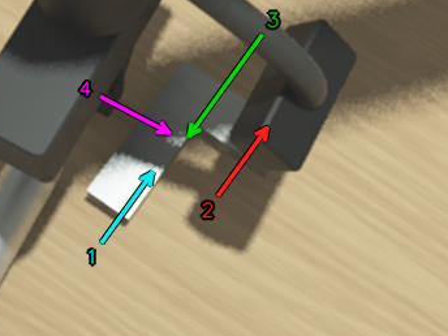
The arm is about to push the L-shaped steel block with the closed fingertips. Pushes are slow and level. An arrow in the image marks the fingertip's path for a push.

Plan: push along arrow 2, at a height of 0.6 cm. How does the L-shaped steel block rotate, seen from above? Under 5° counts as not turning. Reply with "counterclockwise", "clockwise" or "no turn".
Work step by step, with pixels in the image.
The push goes from (218, 195) to (266, 128).
In the image, it goes mostly up.
The center of mass is at (185, 138).
The push's line passes right of the center of mass.
Pushing up, right of the center of mass, turns it counterclockwise.
Answer: counterclockwise
